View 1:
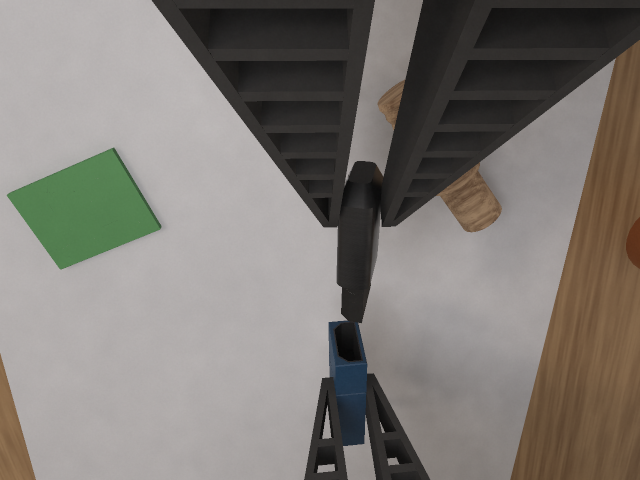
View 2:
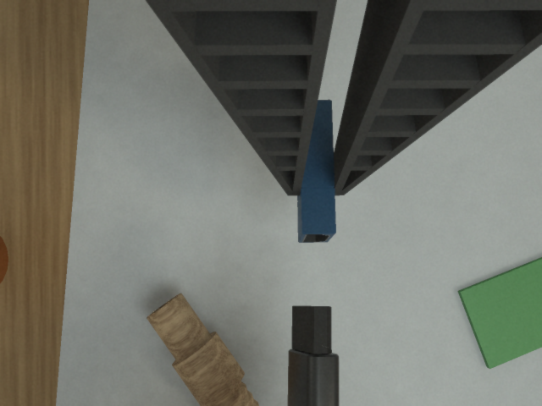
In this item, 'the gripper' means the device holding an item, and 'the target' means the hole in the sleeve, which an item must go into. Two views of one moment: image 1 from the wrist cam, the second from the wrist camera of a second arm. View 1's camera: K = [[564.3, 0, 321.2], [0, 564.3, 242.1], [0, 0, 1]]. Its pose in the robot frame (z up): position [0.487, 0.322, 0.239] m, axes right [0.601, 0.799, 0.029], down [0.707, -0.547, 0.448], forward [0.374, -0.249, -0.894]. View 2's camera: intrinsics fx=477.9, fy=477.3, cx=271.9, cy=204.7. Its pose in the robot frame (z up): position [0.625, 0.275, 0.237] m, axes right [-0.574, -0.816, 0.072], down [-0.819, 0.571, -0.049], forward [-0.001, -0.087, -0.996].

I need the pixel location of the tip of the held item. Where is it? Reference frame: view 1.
x=355, y=302
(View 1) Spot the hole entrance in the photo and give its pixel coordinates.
x=347, y=341
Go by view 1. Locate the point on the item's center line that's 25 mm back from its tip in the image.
x=358, y=247
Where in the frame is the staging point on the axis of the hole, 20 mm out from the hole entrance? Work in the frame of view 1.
x=347, y=303
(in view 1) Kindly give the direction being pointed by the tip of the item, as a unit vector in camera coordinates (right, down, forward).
[-0.01, 0.81, 0.58]
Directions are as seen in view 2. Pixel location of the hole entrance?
x=315, y=238
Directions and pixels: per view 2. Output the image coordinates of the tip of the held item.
x=312, y=306
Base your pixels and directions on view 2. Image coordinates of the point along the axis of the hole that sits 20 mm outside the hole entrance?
x=317, y=291
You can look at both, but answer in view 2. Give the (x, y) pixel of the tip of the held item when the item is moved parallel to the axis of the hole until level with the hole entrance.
x=311, y=236
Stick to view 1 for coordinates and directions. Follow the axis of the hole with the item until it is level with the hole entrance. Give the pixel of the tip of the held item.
x=354, y=351
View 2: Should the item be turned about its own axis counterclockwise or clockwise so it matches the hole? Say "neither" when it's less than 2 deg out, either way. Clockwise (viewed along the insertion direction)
counterclockwise
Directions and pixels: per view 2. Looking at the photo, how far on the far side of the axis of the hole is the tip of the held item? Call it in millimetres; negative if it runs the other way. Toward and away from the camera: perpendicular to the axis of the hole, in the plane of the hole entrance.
-5.8
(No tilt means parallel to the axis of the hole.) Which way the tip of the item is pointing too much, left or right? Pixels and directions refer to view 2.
It points too much to the right.
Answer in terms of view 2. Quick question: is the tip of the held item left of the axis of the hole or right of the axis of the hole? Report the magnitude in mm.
1.7 mm left
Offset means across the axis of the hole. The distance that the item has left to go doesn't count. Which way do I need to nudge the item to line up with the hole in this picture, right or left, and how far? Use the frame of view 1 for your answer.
Left, 3.1 mm
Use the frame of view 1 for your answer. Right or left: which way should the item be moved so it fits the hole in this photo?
left
